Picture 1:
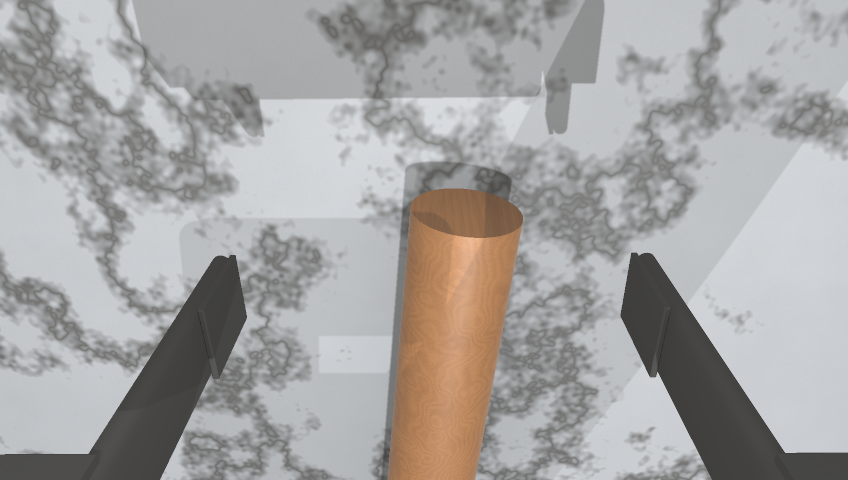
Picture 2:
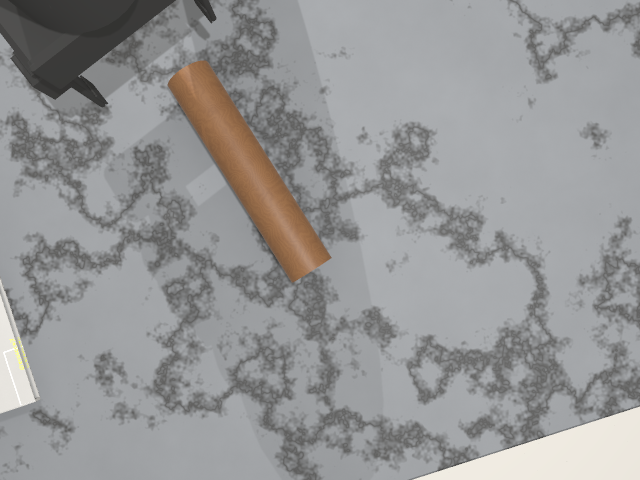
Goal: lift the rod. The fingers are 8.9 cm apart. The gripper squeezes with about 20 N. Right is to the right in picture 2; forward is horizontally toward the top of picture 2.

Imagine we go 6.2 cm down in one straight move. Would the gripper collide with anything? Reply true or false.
false
